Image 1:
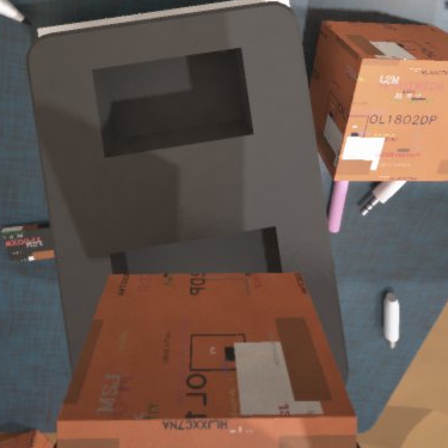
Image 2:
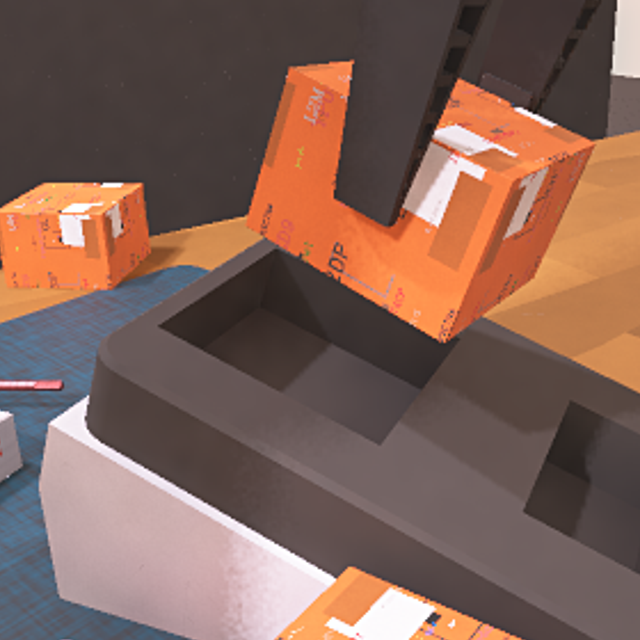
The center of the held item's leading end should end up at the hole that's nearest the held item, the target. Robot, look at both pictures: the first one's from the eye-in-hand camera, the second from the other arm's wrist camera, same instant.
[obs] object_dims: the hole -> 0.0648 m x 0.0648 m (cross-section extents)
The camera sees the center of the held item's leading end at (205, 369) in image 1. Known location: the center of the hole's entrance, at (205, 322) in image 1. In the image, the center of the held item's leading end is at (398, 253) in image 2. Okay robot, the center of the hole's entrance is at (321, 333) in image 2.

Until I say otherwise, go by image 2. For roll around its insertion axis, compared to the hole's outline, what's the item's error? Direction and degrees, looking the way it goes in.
Clockwise 8°
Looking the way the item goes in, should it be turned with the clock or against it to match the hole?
Against it
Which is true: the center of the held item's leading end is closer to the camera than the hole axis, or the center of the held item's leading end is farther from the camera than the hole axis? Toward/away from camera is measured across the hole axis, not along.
closer
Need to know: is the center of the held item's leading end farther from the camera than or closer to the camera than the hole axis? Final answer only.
closer
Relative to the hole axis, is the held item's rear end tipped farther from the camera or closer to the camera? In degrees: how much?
farther, 1°
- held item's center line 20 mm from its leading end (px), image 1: (206, 446)
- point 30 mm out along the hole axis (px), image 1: (208, 403)
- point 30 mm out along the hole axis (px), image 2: (352, 240)
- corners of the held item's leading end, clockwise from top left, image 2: (245, 225), (364, 186), (533, 278), (443, 343)
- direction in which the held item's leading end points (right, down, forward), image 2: [-0.31, 0.83, 0.46]
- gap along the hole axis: 32.8 mm
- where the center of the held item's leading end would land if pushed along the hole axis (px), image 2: (361, 355)
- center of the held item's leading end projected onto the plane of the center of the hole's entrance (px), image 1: (202, 289)
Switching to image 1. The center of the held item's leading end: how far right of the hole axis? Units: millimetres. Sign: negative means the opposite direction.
-0.6
